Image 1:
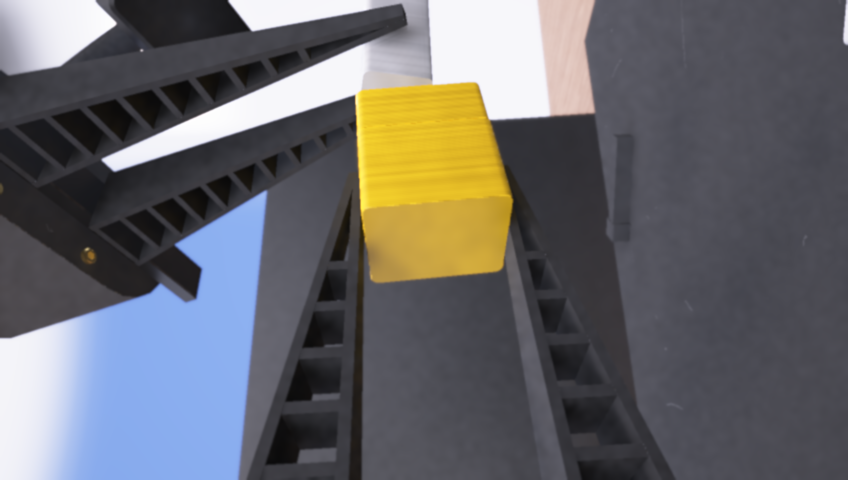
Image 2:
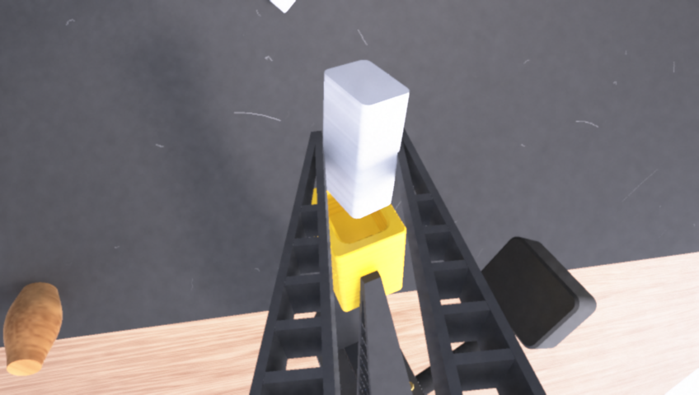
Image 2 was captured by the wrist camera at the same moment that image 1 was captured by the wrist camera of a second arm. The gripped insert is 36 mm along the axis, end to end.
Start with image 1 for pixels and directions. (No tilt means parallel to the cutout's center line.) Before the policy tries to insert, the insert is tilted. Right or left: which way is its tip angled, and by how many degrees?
Left, 5 degrees
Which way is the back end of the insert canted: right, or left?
It's canted right.
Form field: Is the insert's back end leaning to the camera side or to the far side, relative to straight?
The back end leans 9° to the camera side.
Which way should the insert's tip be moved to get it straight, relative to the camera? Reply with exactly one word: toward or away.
toward
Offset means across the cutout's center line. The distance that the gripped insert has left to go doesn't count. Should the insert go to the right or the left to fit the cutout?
It should go to the right.
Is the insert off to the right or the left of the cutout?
It's off to the left.
